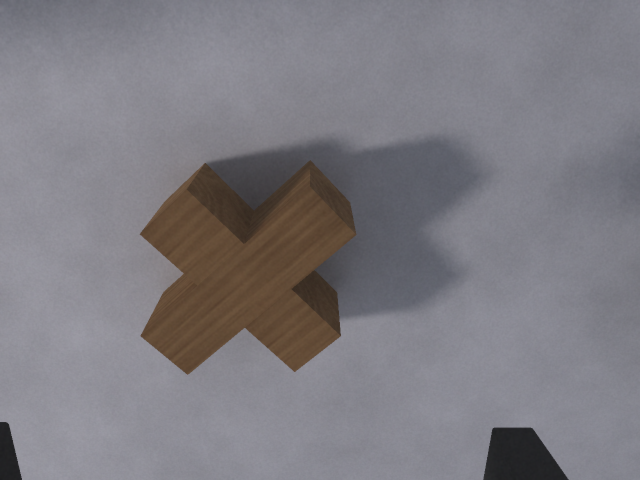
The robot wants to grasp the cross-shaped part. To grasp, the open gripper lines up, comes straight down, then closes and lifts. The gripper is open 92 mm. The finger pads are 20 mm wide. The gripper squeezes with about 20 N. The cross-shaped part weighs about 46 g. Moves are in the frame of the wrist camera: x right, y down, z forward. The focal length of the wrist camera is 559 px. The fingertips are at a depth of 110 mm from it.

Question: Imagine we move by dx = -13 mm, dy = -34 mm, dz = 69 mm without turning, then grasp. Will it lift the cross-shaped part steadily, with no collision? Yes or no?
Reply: Yes

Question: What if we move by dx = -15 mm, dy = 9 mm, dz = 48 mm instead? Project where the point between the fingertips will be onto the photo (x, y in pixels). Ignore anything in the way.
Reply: (221, 427)

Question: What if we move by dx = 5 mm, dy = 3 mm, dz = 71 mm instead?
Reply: (294, 386)

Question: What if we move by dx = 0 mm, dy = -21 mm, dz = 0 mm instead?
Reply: (253, 358)

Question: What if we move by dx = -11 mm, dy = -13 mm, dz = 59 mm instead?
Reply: (240, 344)

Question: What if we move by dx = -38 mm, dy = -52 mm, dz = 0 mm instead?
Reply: (61, 198)

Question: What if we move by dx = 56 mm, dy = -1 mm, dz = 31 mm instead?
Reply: (490, 411)

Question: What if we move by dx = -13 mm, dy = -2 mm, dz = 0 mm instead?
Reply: (187, 456)
